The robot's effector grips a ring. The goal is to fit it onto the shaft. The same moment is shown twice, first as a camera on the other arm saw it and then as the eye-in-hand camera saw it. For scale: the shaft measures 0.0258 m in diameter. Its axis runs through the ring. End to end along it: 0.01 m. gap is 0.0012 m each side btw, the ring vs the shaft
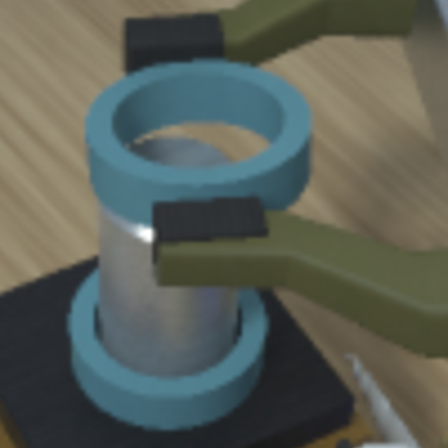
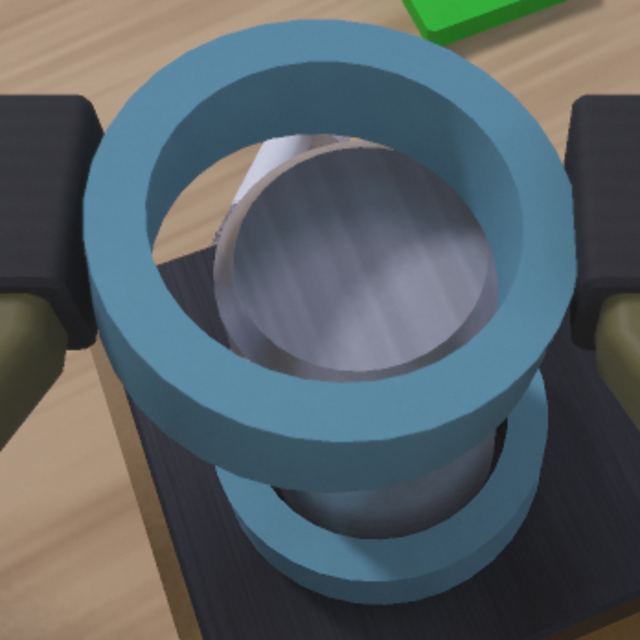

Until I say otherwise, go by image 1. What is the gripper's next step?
Tilt the ring's rear end 4 degrees right and 9 degrees closer to the camera, pivoting on its bottom. Move the ring 4.6 mm left and 1.7 mm farther from the camera. Then slide it straight on.
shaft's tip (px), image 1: x=172, y=179
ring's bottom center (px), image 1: x=200, y=168
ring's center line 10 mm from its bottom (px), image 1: x=198, y=119
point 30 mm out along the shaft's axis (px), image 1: x=175, y=42
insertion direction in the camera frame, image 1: [0.00, 0.58, 0.82]
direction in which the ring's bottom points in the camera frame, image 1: [0.06, 0.70, 0.72]
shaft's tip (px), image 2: x=361, y=253
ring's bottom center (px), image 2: x=327, y=276
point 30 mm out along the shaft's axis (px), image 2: x=336, y=39
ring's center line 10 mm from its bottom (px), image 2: x=338, y=211
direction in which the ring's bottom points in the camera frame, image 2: [-0.16, 0.52, 0.84]
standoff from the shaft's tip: 4.3 mm
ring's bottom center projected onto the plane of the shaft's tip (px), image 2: x=331, y=299
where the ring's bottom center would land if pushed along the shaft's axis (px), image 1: x=199, y=187
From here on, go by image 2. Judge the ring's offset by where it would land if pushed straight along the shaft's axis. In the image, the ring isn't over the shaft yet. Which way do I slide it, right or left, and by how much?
Right, 3.0 mm
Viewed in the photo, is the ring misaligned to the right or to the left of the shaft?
Left
